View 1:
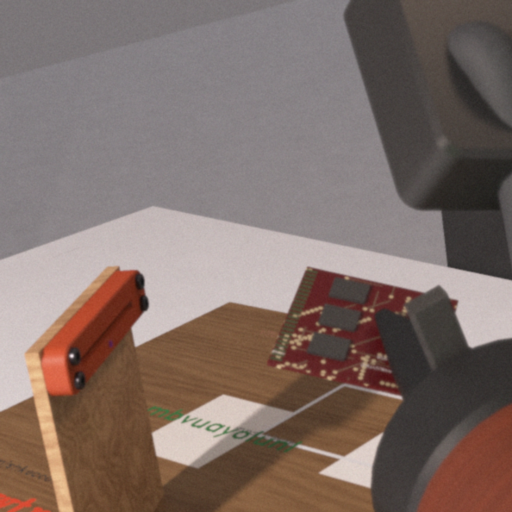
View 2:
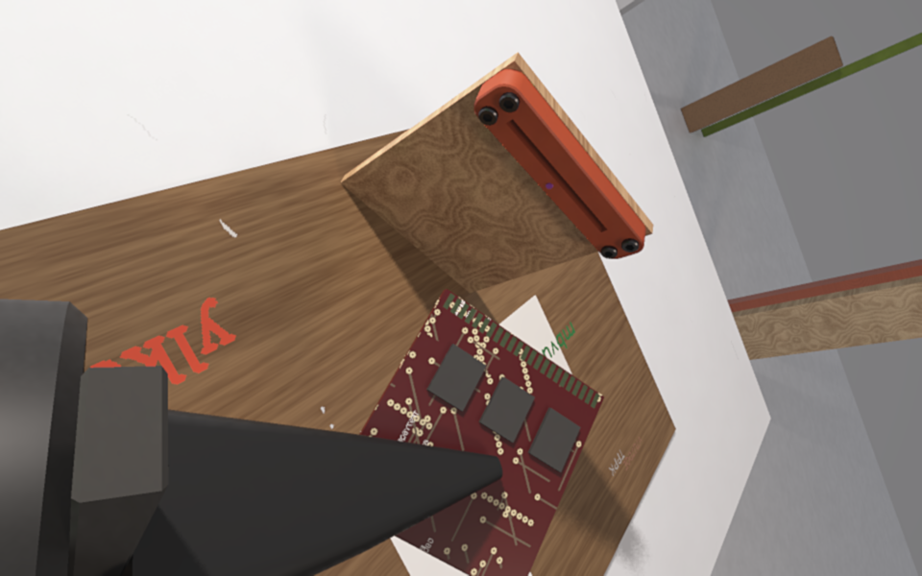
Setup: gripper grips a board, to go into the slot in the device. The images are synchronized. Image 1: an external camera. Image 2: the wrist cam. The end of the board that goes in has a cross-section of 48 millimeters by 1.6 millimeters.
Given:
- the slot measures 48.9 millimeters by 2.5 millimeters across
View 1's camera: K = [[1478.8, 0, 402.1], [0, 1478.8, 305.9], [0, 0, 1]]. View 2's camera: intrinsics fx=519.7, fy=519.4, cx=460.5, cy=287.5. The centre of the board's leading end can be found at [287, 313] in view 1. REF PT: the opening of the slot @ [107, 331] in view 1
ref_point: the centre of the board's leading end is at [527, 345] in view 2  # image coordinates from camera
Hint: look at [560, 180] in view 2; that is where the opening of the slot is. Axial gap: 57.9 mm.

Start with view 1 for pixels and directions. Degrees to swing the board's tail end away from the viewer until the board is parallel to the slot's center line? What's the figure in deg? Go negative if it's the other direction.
-6
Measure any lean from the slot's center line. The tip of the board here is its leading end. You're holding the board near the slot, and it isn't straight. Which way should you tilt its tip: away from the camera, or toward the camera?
away
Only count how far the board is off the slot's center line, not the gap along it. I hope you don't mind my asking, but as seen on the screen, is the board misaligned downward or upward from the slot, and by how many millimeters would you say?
Upward, 2.3 mm
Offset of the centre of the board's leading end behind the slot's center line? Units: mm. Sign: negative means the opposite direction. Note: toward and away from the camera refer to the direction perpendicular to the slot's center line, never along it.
-0.1
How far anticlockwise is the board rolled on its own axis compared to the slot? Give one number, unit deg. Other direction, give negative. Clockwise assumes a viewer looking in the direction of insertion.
16
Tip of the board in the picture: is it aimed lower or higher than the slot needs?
higher
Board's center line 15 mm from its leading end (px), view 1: [335, 324]
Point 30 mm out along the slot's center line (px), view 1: [200, 326]
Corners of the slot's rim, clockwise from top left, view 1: [131, 299], [132, 306], [81, 367], [80, 359]
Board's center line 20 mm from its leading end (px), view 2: [489, 422]
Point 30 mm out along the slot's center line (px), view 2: [541, 256]
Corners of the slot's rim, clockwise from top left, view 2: [505, 123], [512, 119], [607, 230], [600, 232]
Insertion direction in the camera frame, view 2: [0.28, -0.79, 0.55]
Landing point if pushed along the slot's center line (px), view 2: [567, 179]
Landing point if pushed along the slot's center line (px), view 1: [107, 324]
